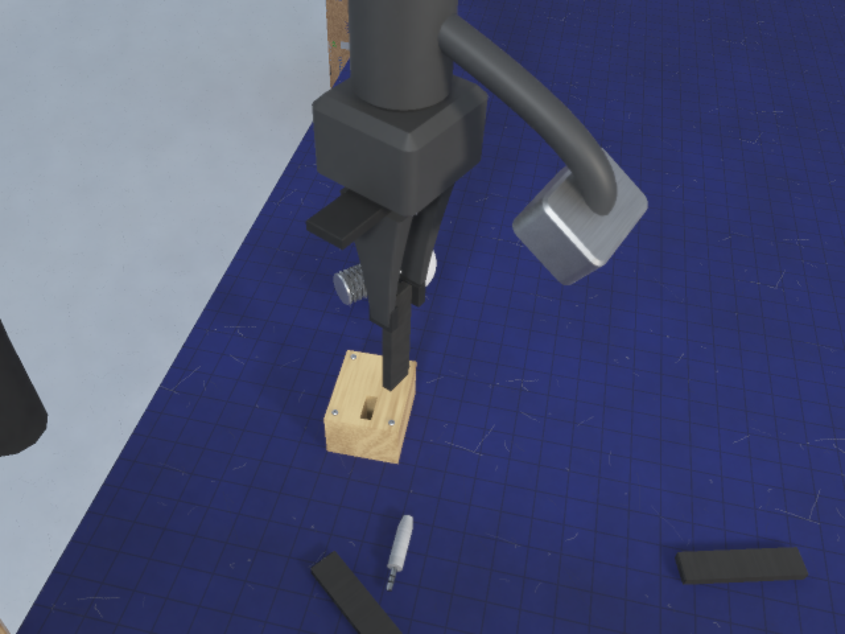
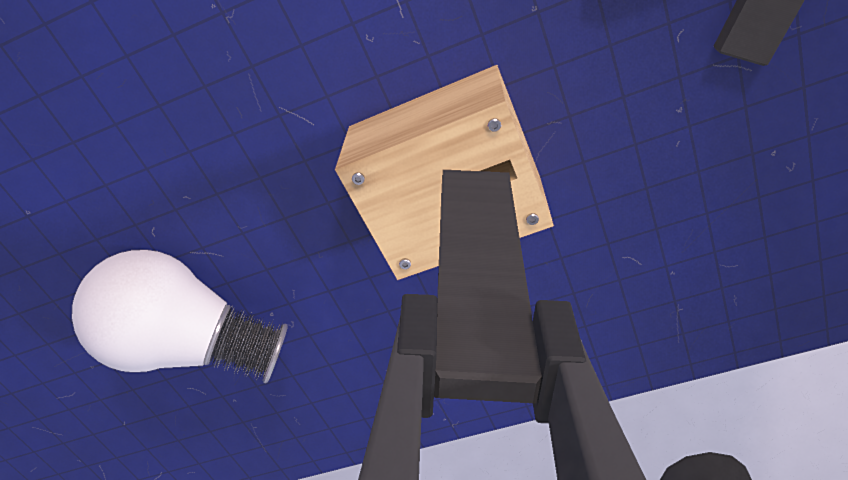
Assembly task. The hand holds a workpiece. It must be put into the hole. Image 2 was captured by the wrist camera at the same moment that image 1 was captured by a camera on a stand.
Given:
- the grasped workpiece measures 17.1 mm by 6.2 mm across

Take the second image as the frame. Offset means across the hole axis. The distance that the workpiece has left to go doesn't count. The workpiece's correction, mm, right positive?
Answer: 3.4 mm
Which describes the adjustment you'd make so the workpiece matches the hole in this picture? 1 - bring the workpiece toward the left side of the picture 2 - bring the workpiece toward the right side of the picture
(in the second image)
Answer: 2
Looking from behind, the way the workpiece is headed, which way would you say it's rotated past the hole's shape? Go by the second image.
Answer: Clockwise.
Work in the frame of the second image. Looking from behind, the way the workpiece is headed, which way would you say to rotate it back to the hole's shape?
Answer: Counterclockwise.
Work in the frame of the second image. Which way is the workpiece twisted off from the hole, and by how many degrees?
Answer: Clockwise, 26°
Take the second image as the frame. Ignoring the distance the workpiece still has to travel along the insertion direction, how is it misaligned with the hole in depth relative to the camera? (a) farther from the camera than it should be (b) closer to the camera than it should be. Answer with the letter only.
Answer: b
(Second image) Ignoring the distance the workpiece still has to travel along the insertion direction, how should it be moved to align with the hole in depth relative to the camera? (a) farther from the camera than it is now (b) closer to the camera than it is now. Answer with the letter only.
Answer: a
